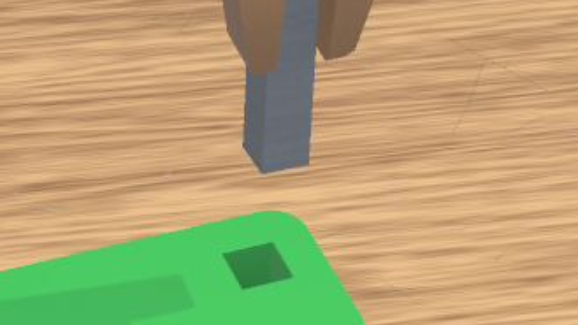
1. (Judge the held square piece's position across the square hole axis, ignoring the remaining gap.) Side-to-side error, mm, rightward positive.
1 mm
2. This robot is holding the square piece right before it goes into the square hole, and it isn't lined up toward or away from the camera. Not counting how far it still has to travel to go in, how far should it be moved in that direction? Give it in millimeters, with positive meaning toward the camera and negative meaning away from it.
-1 mm
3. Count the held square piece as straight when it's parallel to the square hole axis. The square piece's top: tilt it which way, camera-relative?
Toward the camera.
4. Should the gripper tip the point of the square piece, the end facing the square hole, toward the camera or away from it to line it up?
Away from it
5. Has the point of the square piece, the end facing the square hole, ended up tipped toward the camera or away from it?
Toward the camera
